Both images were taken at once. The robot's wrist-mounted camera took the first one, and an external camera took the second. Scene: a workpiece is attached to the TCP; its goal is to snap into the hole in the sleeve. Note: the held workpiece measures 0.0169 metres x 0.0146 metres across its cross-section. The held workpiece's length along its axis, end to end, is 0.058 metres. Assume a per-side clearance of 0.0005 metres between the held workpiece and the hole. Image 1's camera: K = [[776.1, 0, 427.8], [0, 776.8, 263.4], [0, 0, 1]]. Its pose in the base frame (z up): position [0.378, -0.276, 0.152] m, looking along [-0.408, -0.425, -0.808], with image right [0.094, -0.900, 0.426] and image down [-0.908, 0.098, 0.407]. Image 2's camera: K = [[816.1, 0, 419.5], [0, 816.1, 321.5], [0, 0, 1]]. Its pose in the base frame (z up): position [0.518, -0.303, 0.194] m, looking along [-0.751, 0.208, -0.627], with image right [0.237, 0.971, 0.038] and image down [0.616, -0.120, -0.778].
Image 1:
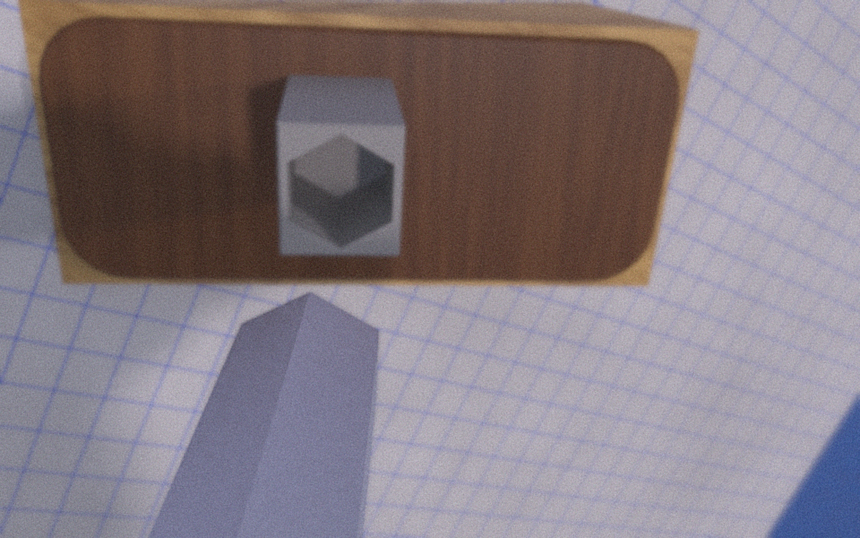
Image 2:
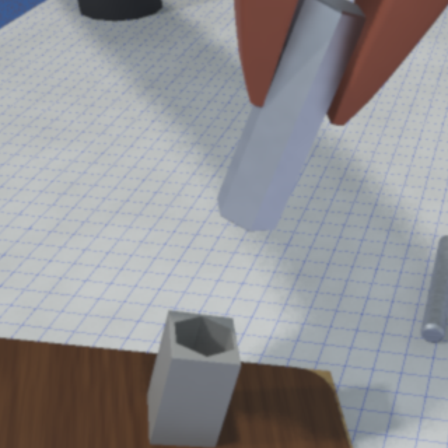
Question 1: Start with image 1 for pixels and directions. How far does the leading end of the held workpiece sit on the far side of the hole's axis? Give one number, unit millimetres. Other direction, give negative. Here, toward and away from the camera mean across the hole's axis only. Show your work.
Image 1: tip at [311, 357], hole at [340, 192]
Image 2: tip at [245, 215], hole at [204, 335]
Let g be the gap along the axis, d the offset away from image 1's camera, and s the offset to the right in image 1
s ≈ -3.1 mm
In image 1 it looks 17.8 mm out along the axis: 0.34 g + 0.94 d + 0.04 s = 17.8
In image 2 it looks 32.3 mm out along the axis: 0.8 g + 0.59 d - 0.13 s = 32.3
Solving: g = 35.2 mm, d = 6.3 mm
Answer: 6.3

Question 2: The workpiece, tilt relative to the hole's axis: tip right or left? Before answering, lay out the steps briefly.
Tip at [311, 357]
20 mm back along its center line: [280, 483]
If it were straight, that would be at [304, 483]
The difference has a component of 24.3 px left
At about 11.85 px/mm, that's 24.3 / 11.85 = 2.1 mm
Its rear end leans asin(2.1 / 20) = 6° that way, so its tip points right
Answer: Right

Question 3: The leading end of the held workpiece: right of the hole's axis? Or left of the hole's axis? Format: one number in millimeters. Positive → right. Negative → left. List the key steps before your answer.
Tip at [311, 357], hole at [340, 192]
Gap along the axis ≈ 35.4 mm
Pushed straight in, it lands at [318, 230]
Its miss has a component of 21.3 px left
Scale that way ≈ 6.8 px/mm
Offset = 21.3 / 6.8 = 3.1 mm
Answer: -3.1
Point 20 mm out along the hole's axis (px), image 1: [341, 248]
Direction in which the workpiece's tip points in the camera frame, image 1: [0.00, -0.43, 0.90]
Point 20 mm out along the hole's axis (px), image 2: [221, 276]
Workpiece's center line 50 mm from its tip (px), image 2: [320, 34]
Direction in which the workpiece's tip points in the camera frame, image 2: [-0.44, 0.77, 0.47]
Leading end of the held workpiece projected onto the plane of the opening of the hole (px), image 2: [214, 323]

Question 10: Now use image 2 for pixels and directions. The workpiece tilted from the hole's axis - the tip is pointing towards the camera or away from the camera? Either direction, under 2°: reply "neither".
neither
